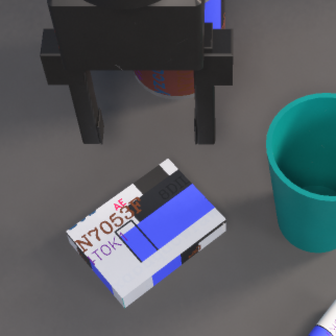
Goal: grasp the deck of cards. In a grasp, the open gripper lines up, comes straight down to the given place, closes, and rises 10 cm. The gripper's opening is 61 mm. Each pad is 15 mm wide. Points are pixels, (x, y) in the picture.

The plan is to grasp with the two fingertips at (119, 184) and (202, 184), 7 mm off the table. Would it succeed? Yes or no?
No
